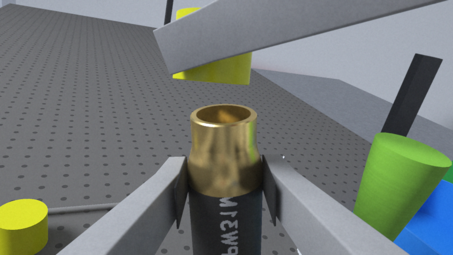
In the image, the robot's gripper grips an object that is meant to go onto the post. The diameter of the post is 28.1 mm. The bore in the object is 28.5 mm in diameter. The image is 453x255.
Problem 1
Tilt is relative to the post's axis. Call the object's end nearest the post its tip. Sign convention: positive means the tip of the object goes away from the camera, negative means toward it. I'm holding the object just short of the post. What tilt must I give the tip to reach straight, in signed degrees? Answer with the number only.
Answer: 13
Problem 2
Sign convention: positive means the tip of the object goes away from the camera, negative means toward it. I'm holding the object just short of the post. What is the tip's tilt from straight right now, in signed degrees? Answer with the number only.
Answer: -13
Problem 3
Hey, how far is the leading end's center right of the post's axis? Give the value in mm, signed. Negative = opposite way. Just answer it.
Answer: -4.7
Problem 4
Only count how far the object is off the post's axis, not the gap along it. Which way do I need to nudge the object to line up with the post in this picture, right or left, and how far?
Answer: Right, 4.7 mm
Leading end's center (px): [211, 81]
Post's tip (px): [223, 113]
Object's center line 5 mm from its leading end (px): [212, 69]
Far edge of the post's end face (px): [222, 103]
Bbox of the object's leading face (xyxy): [172, 78, 249, 85]
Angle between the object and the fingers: 73°
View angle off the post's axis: 71°
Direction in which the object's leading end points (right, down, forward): [-0.08, 0.98, 0.15]
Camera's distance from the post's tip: 13.0 cm
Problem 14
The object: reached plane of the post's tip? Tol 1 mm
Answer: No
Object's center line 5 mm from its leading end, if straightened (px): [210, 69]
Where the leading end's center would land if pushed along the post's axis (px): [212, 111]
